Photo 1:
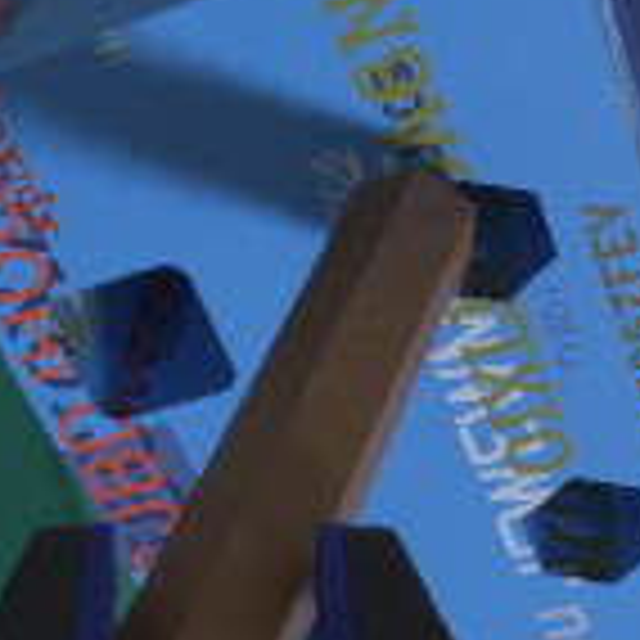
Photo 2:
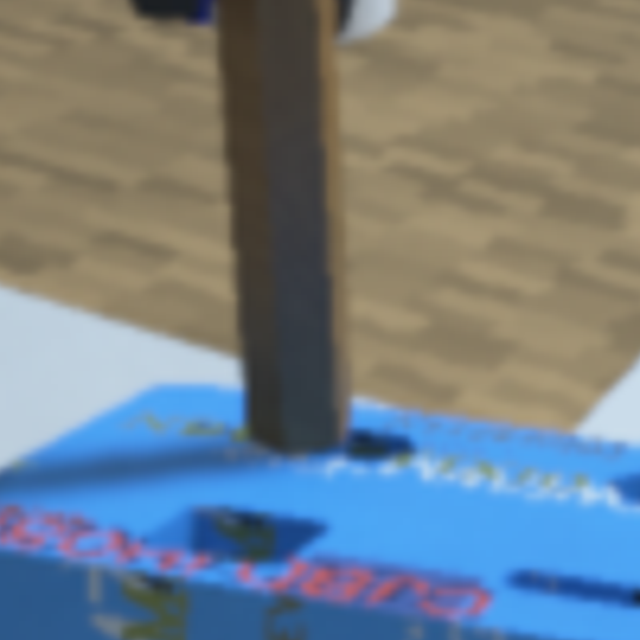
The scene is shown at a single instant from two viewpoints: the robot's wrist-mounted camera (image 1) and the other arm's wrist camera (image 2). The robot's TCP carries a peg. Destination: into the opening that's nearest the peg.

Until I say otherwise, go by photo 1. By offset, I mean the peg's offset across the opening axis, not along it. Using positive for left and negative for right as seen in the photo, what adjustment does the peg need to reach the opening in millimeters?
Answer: -7 mm

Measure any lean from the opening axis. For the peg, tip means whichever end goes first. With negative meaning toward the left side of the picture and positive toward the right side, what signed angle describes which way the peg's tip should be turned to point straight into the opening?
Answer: -14°

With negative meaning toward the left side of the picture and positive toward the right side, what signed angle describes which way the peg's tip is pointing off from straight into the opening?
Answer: +14°

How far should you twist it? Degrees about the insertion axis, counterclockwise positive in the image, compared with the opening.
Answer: +23

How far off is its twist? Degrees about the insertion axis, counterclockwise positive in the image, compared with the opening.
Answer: -23

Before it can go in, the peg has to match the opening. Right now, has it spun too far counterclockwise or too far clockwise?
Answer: clockwise

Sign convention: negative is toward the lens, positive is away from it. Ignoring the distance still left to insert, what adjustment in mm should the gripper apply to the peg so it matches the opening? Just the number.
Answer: 4

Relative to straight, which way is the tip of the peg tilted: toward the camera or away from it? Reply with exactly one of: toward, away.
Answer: toward

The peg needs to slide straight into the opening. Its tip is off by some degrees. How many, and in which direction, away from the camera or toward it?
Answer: 7 degrees, toward the camera.

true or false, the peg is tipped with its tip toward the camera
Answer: true
